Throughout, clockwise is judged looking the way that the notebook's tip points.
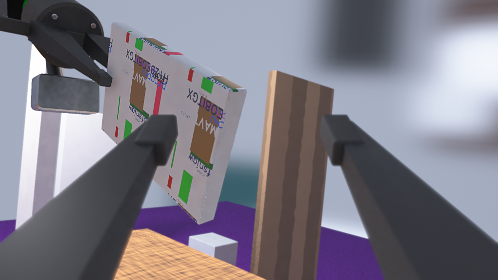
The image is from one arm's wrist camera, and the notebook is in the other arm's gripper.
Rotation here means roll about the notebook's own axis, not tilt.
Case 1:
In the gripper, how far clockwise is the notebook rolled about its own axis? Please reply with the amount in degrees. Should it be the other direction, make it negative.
7
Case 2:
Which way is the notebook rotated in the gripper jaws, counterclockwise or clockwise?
clockwise
